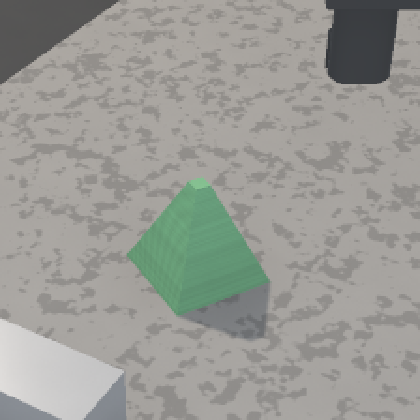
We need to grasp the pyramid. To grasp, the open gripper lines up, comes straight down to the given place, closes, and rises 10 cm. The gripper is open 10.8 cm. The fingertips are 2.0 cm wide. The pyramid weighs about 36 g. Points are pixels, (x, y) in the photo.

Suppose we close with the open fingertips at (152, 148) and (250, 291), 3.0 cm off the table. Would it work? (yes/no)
yes
